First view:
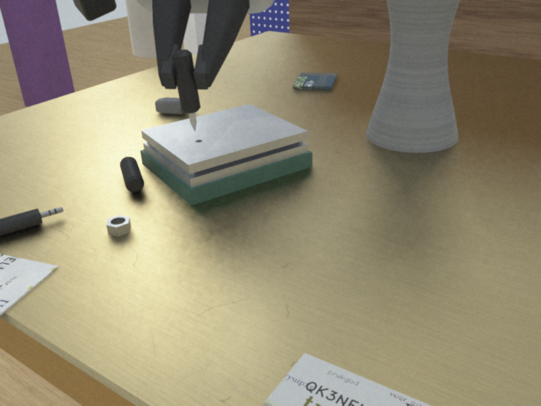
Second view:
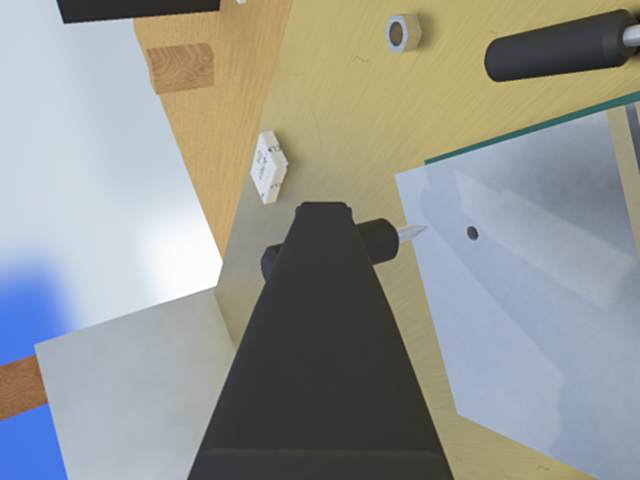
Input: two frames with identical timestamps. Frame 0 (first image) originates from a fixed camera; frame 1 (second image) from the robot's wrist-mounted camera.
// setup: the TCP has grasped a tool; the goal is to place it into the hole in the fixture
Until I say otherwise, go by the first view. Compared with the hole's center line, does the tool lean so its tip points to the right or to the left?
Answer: right

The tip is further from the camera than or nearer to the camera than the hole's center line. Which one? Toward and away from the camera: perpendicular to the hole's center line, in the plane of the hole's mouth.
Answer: nearer

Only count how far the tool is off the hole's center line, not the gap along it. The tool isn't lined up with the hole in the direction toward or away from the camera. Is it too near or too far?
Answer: Too near

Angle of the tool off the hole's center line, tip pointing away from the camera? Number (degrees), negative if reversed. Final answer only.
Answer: -1
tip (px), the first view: (195, 131)
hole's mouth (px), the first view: (198, 141)
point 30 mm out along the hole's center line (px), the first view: (194, 98)
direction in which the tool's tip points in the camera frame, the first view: [0.10, 0.88, 0.47]
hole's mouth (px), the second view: (472, 233)
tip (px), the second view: (427, 227)
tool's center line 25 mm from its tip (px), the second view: (359, 246)
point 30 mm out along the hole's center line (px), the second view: (391, 263)
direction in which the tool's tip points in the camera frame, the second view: [0.87, -0.23, 0.43]
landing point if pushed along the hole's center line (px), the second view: (453, 218)
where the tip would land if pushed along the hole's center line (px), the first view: (196, 145)

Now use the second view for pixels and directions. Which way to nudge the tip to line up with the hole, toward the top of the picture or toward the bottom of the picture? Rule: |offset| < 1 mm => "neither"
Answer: down

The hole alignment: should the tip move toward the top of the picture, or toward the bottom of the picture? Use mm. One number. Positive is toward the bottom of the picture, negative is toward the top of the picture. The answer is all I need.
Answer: 6
